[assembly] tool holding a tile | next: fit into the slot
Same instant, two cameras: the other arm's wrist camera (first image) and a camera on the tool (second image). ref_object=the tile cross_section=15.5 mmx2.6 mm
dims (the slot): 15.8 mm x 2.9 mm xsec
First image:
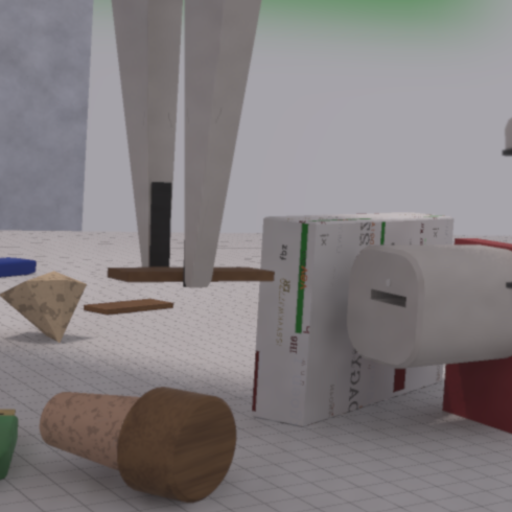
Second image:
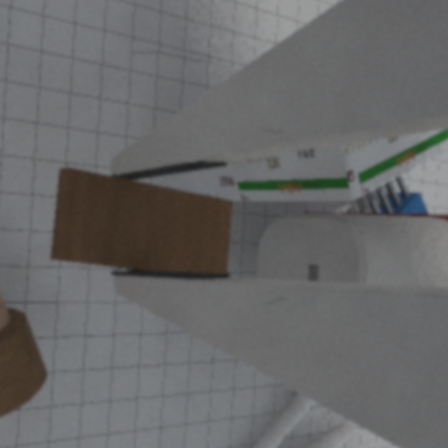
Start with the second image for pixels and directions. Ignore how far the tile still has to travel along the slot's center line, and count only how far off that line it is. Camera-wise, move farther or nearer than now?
Farther
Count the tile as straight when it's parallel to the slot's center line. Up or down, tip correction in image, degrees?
Up 6.5°
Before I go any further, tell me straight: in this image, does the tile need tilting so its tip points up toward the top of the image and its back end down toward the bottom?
Yes
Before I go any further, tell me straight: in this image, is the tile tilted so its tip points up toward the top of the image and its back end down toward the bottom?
No
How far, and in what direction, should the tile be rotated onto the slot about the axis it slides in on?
3.3 degrees clockwise
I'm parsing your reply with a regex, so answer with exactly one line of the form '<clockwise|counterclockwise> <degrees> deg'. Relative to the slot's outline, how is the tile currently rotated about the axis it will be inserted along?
counterclockwise 3.3 deg
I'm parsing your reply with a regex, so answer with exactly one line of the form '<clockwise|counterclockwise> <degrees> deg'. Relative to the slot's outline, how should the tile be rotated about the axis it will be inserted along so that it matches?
clockwise 3.3 deg
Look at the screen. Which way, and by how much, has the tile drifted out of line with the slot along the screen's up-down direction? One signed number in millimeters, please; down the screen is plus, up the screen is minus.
-12.9 mm
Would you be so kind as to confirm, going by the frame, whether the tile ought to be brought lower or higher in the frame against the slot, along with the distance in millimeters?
Lower, 12.9 mm
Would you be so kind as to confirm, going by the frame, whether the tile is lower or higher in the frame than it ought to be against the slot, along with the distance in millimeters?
Higher, 12.9 mm
